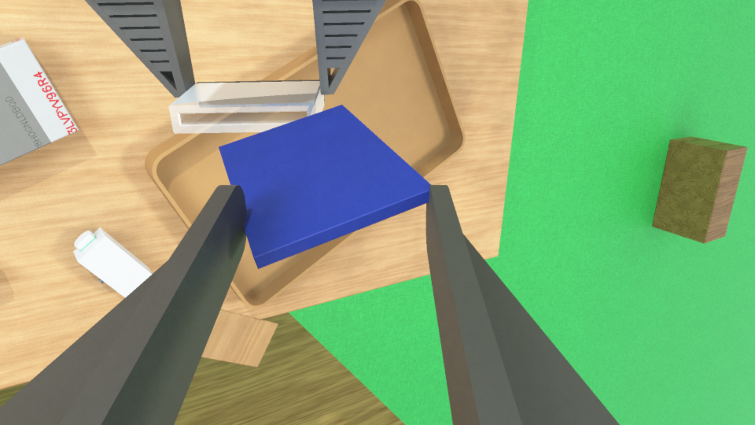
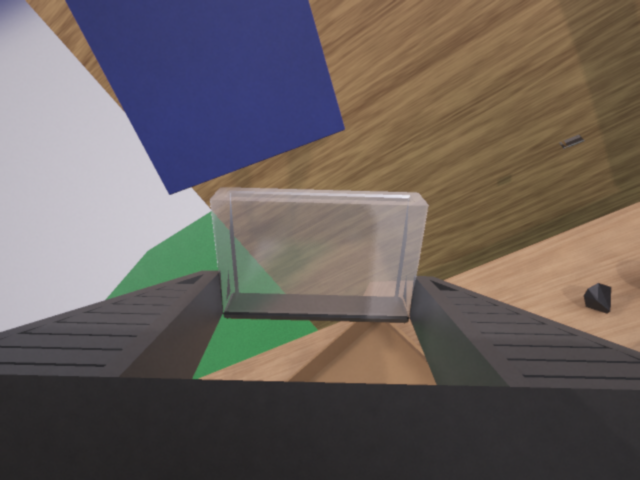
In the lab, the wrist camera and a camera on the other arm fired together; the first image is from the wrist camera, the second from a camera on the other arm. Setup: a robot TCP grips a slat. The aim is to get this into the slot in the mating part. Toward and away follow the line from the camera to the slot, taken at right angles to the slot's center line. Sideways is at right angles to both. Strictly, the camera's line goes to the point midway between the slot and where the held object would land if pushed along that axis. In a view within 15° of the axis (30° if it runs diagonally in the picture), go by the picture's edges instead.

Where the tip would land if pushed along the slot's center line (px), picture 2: [260, 192]

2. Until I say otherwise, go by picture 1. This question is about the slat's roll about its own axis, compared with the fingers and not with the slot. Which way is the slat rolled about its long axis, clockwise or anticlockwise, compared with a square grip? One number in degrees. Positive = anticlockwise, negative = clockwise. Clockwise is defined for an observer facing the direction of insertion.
14
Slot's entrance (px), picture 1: [243, 118]
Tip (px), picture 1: [282, 129]
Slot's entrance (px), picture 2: [319, 196]

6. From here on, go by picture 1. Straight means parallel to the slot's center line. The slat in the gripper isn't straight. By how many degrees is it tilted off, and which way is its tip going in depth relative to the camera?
11°, tip away from the camera

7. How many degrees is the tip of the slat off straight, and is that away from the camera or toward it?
11°, away from the camera
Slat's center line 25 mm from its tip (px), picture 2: [205, 28]
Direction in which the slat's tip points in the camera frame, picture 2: [0.31, 0.86, 0.40]
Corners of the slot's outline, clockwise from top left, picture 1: [179, 114], [306, 111], [307, 122], [180, 124]
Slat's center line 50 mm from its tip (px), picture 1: [327, 195]

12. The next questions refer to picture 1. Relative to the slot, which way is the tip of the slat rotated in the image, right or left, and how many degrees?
Left, 16 degrees

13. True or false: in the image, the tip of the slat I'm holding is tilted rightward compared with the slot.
False
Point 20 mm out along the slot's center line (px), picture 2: [322, 94]
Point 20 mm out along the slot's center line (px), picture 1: [228, 140]
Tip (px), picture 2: [258, 161]

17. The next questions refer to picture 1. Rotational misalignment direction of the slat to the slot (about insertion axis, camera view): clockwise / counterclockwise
counterclockwise

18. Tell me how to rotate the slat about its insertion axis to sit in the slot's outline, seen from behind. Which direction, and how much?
Clockwise, 12 degrees
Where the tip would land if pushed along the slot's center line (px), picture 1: [286, 122]
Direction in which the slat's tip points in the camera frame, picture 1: [-0.34, -0.41, 0.85]

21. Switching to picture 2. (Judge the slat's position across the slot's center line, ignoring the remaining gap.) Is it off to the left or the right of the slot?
left
